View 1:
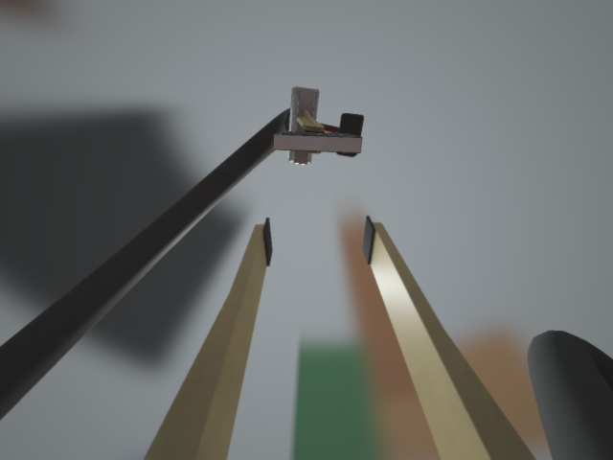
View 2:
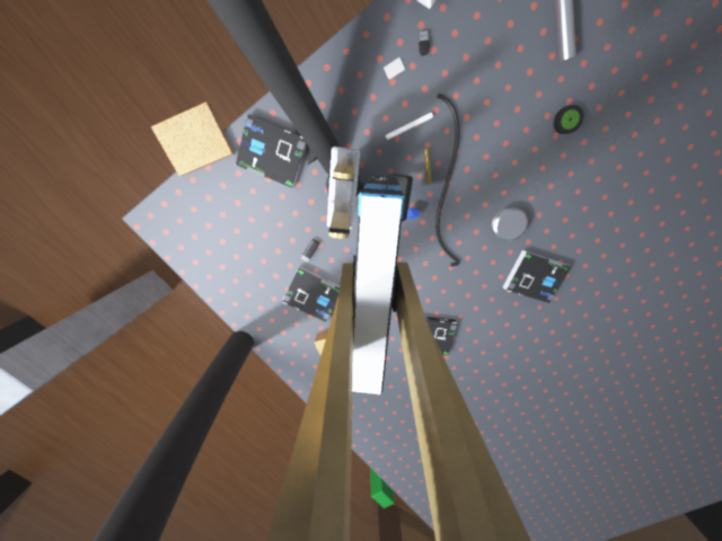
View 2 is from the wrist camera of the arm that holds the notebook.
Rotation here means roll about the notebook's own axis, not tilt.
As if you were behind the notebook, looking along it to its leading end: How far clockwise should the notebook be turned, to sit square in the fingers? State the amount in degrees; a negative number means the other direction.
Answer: -4
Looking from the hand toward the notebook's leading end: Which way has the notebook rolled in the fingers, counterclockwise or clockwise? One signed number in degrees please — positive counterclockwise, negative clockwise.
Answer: -4
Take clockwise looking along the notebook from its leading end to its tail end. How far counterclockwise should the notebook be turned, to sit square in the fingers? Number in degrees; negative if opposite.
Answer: -4
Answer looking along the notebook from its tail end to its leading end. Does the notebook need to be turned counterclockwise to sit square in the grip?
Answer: yes
